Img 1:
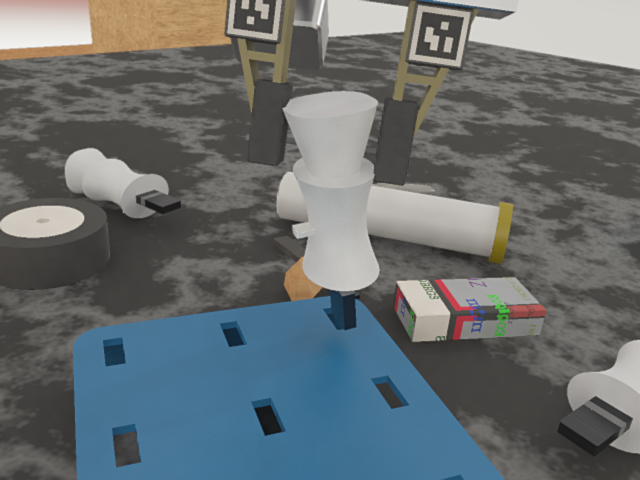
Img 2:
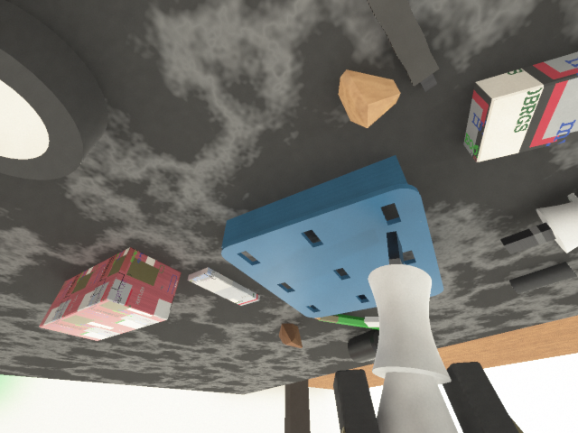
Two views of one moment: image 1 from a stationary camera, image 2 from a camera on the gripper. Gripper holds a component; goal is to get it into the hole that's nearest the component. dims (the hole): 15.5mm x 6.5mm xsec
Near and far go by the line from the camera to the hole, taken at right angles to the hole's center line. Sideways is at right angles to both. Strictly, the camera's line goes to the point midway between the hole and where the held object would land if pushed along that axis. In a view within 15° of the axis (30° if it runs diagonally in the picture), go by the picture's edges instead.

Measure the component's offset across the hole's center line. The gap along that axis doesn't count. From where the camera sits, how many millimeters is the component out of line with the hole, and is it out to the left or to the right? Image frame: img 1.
2.4 mm, to the right
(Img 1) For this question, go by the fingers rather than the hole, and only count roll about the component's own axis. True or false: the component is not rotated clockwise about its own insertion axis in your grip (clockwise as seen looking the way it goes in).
True
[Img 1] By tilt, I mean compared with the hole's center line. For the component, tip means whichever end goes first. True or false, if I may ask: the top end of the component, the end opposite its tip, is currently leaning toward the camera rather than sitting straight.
True
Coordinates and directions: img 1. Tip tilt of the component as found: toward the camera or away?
As found, the tip is tilted 2.6° away from the camera.
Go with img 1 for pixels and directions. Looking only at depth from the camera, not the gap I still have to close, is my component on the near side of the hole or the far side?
It's on the near side.
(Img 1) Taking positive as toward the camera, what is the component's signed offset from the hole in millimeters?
+10.8 mm
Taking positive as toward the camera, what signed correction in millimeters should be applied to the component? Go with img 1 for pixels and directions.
-10.8 mm
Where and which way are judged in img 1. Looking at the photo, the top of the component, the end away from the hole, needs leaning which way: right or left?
right
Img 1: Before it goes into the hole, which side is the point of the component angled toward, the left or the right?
It's angled toward the right.
